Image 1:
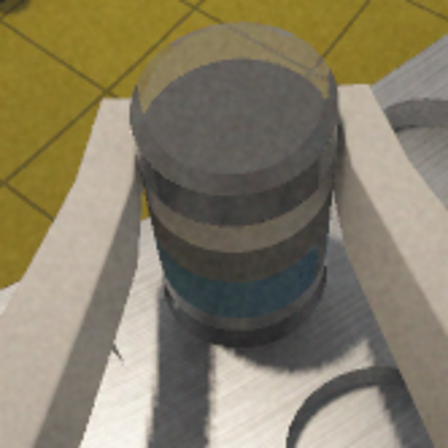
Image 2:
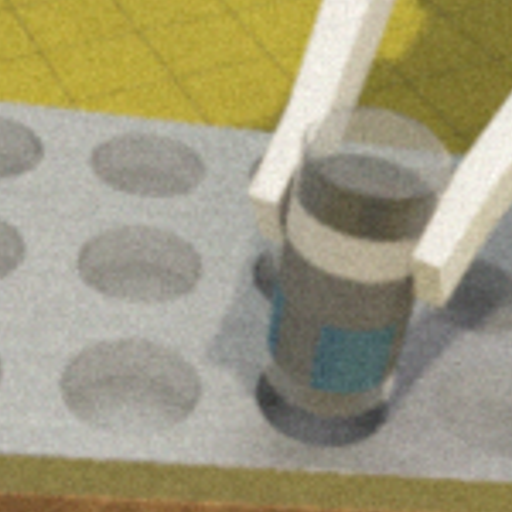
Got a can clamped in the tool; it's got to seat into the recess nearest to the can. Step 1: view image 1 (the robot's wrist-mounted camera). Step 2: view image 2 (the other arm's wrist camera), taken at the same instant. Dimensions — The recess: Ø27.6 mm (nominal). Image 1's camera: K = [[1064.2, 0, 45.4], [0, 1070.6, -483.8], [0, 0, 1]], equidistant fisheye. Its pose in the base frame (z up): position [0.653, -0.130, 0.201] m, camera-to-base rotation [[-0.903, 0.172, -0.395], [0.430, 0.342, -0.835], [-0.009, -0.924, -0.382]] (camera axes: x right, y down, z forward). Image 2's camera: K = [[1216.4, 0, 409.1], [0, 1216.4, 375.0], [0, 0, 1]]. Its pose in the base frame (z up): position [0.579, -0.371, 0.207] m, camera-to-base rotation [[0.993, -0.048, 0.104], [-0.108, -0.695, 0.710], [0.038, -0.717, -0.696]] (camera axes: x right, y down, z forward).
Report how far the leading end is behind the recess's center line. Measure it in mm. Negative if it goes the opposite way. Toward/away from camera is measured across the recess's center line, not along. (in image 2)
0.0
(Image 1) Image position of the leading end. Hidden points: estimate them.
[244, 263]
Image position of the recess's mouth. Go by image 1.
[244, 276]
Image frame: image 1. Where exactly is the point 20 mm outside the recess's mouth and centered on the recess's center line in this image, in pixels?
[242, 230]
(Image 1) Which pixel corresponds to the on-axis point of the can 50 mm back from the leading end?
[235, 120]
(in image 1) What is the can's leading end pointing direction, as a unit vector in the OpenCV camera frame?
[0.16, 0.88, 0.45]
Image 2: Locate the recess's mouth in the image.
[321, 398]
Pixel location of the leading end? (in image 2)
[326, 376]
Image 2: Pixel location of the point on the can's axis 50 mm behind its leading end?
[372, 172]
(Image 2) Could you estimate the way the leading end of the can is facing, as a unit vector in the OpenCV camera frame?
[-0.21, 0.72, 0.67]
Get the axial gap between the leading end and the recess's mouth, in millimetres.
6.3 mm
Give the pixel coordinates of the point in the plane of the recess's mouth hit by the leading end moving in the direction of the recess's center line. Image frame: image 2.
[321, 398]
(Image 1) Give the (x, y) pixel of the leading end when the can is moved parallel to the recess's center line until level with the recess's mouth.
[244, 276]
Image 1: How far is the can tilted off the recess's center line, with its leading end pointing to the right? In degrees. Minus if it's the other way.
0
